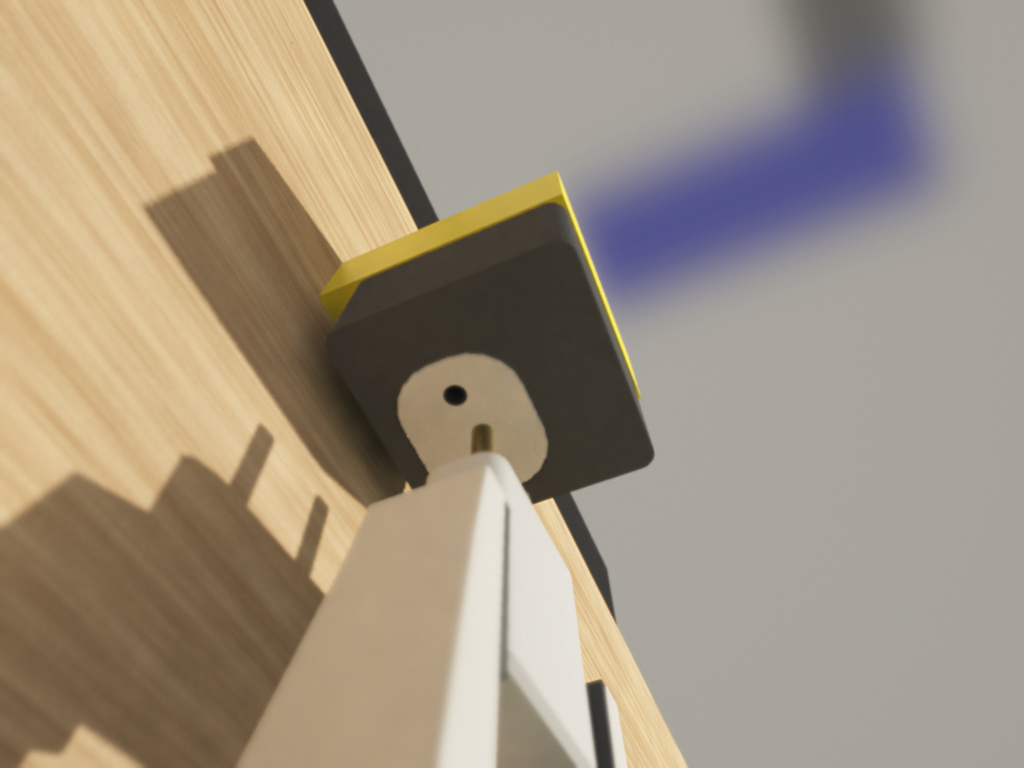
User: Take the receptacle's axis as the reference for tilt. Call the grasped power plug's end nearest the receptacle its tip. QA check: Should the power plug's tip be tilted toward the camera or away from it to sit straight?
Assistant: The tip should be tilted 4.6° away from the camera.
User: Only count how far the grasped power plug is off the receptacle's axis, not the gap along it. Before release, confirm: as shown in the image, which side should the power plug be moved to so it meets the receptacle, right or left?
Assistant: Left
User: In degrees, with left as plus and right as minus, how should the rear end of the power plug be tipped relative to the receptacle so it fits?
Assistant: +2.5°
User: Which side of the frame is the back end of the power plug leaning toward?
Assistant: Right
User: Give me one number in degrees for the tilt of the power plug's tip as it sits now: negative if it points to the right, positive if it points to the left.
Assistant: +2.5°
